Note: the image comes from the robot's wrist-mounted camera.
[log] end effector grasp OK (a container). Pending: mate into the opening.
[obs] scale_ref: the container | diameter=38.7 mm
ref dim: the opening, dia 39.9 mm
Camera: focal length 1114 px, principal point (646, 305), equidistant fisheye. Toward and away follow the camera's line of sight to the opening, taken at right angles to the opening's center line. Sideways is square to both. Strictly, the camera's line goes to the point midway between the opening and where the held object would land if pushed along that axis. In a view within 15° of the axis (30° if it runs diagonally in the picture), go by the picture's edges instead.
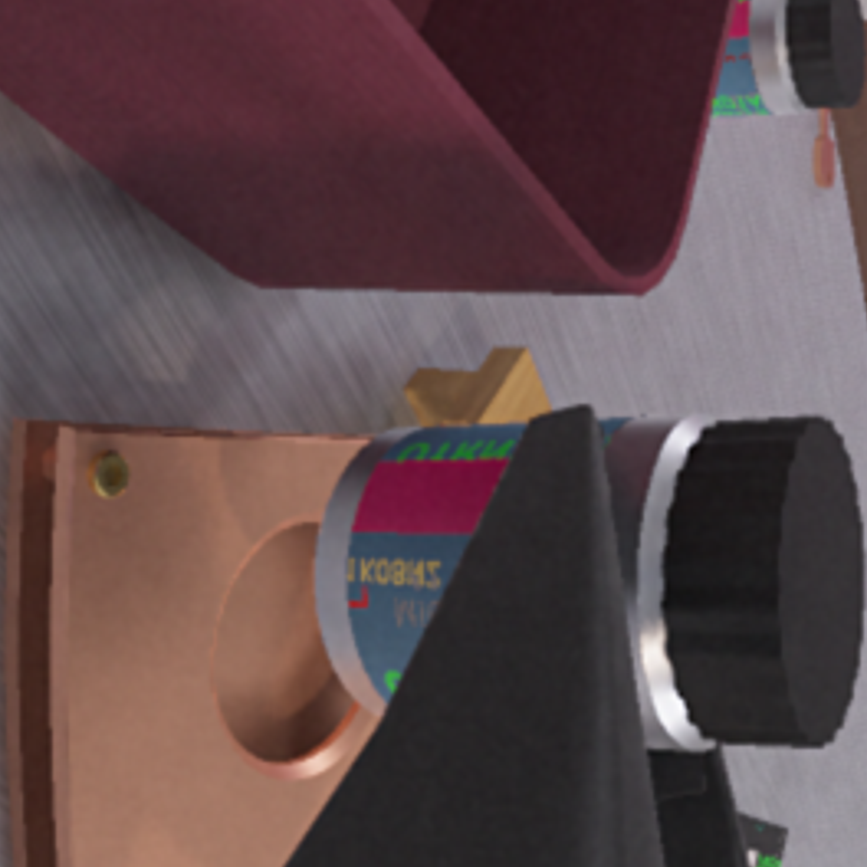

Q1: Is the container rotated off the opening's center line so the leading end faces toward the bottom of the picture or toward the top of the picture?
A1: down
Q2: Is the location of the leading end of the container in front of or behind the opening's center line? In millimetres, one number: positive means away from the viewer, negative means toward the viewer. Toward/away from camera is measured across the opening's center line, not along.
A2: -18.4
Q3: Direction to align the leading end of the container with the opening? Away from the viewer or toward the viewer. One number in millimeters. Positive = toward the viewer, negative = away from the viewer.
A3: -18.4
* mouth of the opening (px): (311, 647)
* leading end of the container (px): (399, 574)
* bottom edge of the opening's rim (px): (287, 767)
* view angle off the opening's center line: 50°
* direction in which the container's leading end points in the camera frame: [-0.91, 0.09, 0.40]
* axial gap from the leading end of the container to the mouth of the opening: 27.6 mm
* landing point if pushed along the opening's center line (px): (251, 543)
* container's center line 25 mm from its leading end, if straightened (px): (565, 603)
